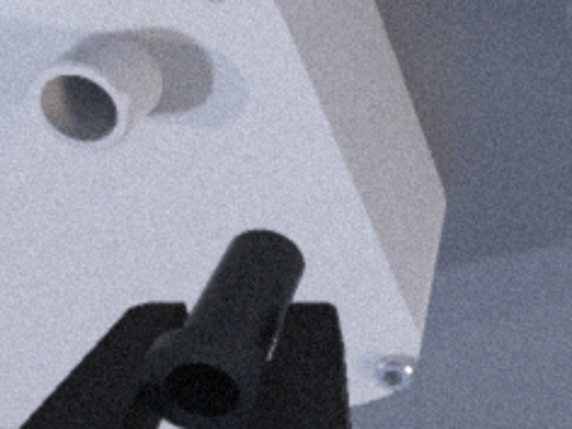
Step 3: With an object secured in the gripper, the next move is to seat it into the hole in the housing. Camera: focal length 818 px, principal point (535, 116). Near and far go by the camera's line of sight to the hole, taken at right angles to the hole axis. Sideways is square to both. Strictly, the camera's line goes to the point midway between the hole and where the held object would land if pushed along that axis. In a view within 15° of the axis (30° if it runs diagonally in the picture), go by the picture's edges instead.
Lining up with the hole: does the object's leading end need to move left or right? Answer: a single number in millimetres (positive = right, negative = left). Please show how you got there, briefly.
Tip at (265, 260), hole at (79, 108)
Gap along the axis ≈ 14.1 mm
Pushed straight in, it lands at (301, 186)
Its miss has a component of 224.8 px right
Scale that way ≈ 9.18 px/mm
Offset = 224.8 / 9.18 = 24.5 mm
=> -24.5
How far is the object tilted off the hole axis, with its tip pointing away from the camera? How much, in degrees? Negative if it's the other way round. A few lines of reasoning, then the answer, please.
If it were straight, the object would be seen about 41° from end-on
It's seen about 42° from end-on
Its tail end leans 42 - 41 = 1° farther from the camera, so its tip points closer to the camera
=> -1
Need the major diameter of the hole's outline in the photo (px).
83
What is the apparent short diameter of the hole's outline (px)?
61
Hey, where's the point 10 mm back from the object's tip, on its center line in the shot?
(232, 329)
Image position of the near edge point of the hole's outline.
(96, 82)
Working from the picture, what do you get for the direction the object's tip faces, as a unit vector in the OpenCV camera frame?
[0.02, -0.47, 0.88]
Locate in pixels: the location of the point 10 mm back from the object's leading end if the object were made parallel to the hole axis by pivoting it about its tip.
(233, 328)
